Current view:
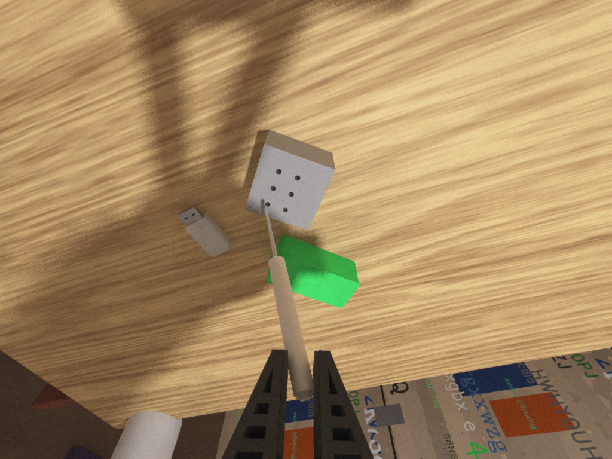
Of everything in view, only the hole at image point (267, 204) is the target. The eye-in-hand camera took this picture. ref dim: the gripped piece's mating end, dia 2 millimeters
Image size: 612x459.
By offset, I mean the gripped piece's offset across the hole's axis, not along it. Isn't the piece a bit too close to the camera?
Yes
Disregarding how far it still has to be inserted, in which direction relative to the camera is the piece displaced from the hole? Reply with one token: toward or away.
toward
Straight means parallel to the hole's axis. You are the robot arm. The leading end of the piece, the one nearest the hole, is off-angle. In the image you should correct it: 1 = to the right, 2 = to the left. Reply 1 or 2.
1
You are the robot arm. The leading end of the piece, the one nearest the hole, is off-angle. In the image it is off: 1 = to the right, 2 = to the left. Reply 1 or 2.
2
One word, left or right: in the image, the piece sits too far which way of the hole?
left
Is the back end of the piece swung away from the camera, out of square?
Yes
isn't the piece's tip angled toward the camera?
yes
